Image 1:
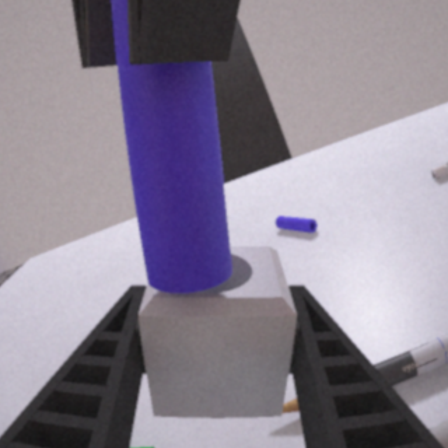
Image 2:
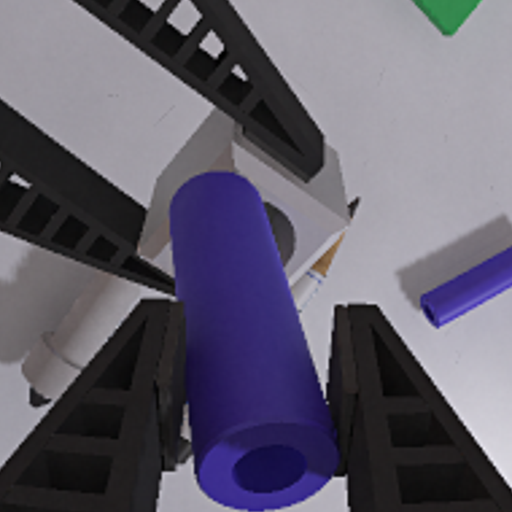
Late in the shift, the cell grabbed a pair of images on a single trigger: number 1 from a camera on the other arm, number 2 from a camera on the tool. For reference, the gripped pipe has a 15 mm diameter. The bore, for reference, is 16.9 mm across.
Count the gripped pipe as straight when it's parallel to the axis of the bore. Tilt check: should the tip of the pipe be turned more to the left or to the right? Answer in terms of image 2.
right
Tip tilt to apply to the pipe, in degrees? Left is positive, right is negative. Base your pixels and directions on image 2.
-9.1°
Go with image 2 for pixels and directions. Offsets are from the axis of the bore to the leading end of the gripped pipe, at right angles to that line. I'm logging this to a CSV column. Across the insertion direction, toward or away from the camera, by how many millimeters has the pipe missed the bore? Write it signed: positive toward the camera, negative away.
7.3
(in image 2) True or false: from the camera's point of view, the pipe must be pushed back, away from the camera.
True
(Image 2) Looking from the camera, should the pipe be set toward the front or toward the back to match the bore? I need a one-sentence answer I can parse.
It should be set toward the back.
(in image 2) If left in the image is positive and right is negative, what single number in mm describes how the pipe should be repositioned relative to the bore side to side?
-5.0 mm
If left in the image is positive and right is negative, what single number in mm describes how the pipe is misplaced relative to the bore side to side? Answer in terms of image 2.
+5.0 mm
